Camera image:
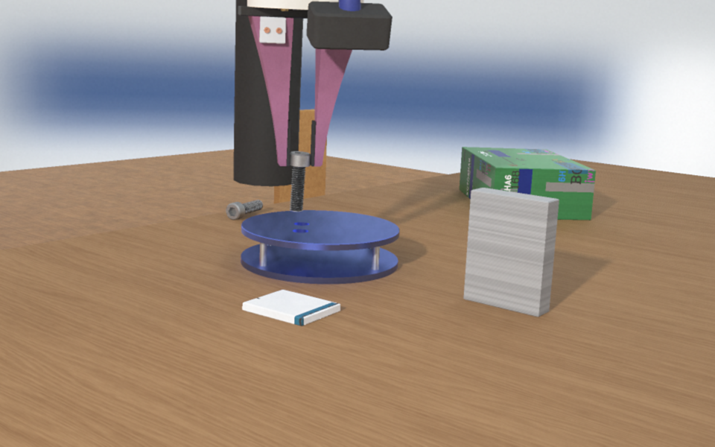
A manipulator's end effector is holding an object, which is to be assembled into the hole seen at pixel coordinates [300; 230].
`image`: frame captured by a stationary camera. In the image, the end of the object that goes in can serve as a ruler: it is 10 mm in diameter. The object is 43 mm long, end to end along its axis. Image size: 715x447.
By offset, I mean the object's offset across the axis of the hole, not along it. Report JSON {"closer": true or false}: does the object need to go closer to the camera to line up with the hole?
{"closer": true}
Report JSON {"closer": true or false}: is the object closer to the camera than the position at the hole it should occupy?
{"closer": false}
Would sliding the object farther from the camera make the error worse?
Yes
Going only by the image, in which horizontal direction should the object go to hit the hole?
Rightward
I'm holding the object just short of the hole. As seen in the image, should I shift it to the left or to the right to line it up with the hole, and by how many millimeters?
To the right, 3.5 mm
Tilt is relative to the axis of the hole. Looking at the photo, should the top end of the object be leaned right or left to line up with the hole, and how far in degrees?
Left, 2°
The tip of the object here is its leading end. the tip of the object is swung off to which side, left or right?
left
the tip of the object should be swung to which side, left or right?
right
